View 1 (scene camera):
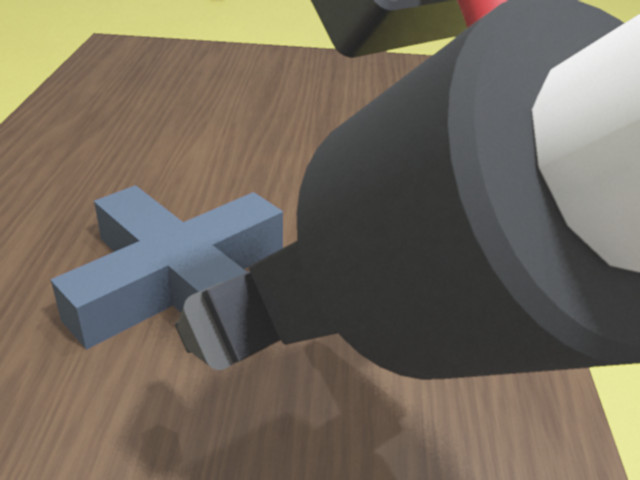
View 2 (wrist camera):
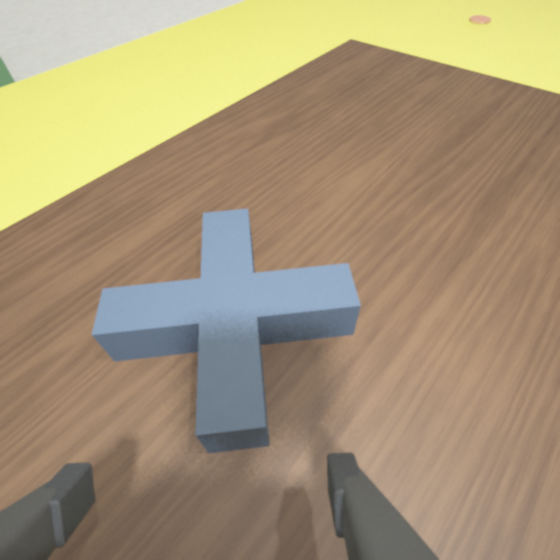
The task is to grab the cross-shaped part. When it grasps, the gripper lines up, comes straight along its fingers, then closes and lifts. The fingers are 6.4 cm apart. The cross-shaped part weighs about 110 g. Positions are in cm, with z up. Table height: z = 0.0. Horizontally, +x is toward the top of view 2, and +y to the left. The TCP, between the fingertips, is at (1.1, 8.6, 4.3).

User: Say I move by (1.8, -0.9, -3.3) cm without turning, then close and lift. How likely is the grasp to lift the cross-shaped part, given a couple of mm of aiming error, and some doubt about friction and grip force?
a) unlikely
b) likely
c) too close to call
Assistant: c
